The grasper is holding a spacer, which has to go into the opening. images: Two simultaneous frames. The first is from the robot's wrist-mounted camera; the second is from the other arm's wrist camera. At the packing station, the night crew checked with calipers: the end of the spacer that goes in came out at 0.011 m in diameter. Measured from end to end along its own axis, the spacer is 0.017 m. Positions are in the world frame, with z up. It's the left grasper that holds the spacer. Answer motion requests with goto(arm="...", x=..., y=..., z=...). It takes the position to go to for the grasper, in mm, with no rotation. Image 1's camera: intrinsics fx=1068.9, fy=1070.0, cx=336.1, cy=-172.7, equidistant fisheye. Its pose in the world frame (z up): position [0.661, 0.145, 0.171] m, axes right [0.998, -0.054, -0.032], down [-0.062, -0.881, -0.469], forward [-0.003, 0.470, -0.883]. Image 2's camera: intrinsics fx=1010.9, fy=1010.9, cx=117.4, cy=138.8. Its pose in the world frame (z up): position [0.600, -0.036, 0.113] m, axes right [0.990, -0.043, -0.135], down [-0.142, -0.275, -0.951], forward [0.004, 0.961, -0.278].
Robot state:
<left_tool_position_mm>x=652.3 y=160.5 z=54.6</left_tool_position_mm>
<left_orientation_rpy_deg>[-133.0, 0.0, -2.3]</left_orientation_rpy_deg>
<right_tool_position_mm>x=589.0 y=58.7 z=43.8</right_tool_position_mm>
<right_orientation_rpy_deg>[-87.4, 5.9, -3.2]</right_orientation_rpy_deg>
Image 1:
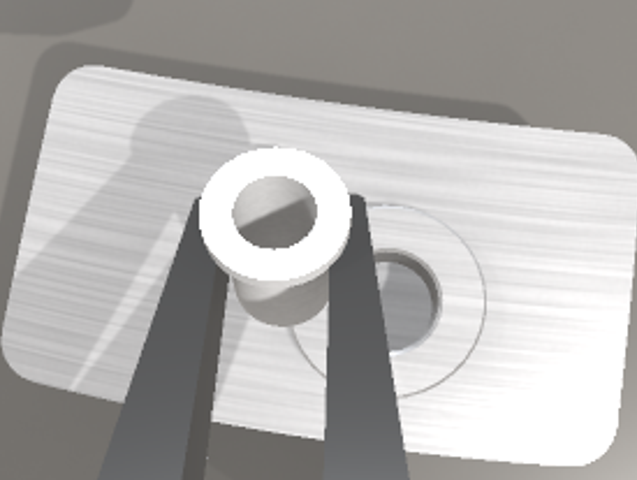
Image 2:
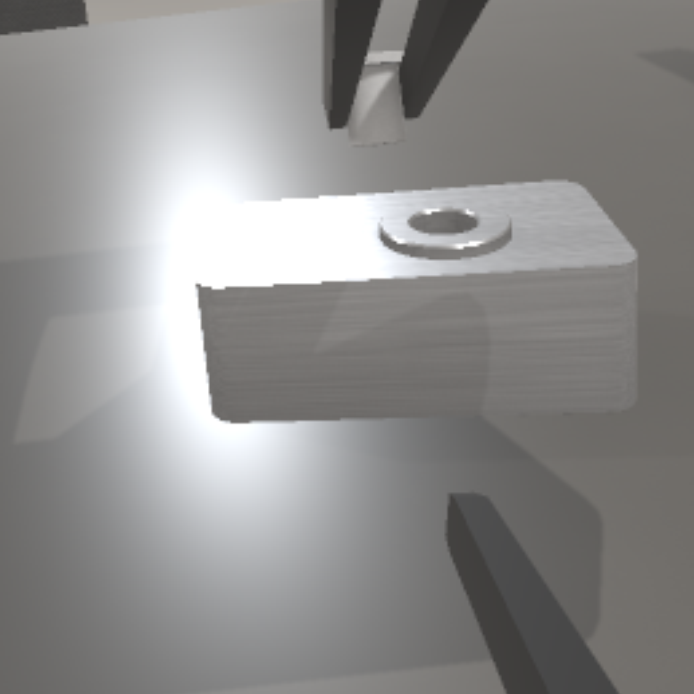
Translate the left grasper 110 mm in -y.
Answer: goto(arm="left", x=652.3, y=50.5, z=54.6)
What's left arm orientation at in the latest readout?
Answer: [-133.0, 0.0, -2.3]
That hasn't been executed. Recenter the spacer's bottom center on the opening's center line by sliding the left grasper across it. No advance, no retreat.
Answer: goto(arm="left", x=663.8, y=158.3, z=54.6)
